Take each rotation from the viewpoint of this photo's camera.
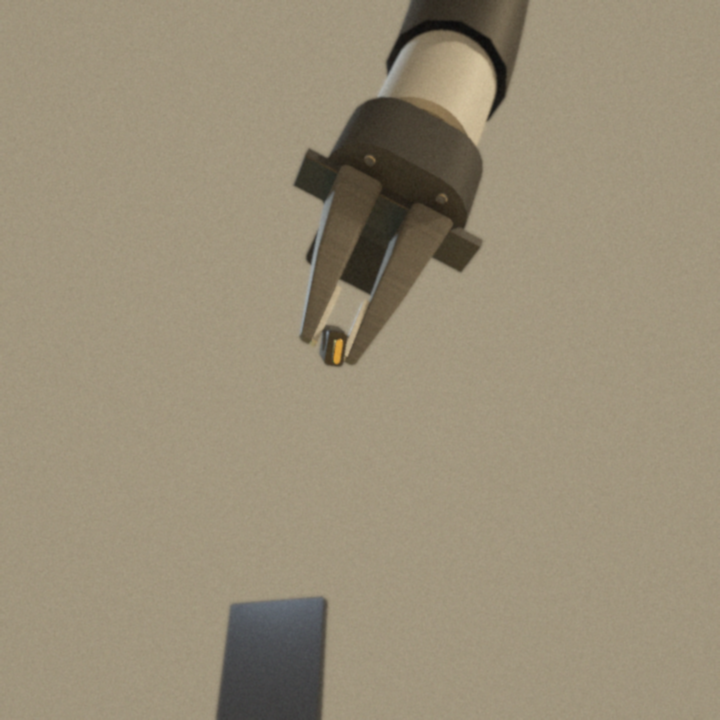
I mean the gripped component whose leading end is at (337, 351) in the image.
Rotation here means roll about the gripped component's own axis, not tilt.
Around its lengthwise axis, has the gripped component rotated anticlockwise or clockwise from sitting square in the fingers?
anticlockwise
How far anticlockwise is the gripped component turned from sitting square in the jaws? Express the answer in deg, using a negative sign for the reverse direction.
18
